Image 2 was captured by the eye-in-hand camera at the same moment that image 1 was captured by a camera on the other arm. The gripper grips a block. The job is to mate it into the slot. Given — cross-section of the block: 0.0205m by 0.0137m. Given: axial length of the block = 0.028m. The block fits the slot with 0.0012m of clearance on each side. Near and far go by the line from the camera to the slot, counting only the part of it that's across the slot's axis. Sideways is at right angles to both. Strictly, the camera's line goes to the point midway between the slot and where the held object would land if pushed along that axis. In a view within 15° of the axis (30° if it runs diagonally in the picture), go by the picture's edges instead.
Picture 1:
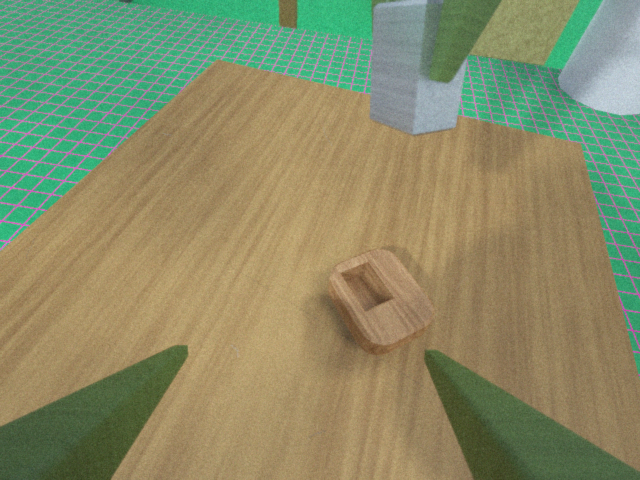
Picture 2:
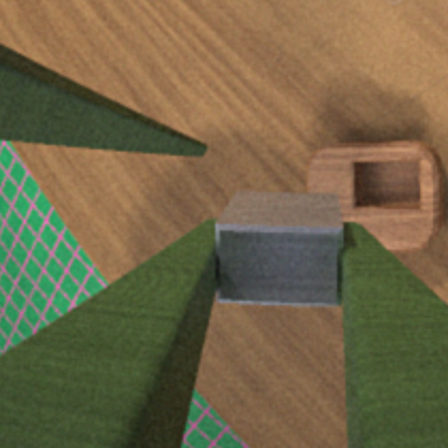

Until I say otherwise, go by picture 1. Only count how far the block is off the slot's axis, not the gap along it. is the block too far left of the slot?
yes

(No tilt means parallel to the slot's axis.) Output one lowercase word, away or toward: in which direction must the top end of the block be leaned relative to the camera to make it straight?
toward

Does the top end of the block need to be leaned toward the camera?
Yes

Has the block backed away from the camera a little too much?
No

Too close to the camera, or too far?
Too close.

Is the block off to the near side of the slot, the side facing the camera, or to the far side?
near

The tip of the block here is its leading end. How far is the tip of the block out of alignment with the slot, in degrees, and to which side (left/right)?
11 degrees, right
